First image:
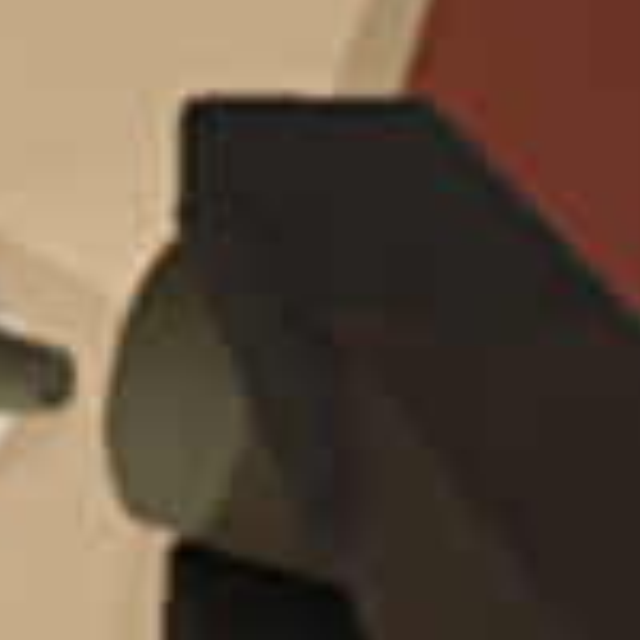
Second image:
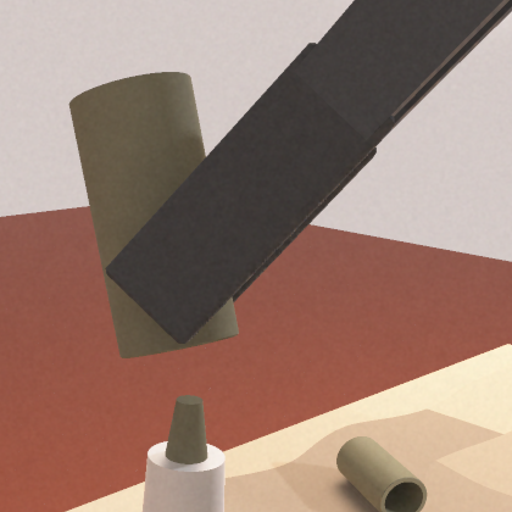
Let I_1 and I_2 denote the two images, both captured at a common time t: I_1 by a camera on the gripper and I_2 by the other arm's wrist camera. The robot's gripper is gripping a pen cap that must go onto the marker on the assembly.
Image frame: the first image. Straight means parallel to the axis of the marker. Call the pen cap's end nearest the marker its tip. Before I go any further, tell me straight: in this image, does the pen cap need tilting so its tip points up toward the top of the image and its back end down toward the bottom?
No
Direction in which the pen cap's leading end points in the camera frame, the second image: [0.20, 0.97, 0.12]
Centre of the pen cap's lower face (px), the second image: x=179, y=346
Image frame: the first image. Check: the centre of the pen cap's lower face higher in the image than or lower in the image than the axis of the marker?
Higher
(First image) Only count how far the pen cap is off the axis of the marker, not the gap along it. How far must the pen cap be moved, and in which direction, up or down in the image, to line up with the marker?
1 mm down
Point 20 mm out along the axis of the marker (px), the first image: x=290, y=412
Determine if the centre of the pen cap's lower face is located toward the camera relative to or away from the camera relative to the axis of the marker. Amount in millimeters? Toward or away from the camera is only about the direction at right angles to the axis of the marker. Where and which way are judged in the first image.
Away, 2 mm
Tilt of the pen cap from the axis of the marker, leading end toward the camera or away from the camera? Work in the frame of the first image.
Toward
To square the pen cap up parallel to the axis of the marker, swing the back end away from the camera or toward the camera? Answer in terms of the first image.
Toward
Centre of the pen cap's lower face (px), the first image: x=176, y=372
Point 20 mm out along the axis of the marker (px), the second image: x=196, y=279
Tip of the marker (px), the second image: x=189, y=399
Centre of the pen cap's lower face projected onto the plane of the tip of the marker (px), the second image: x=176, y=400
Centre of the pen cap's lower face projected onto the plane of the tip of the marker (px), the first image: x=74, y=359
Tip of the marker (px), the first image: x=54, y=380
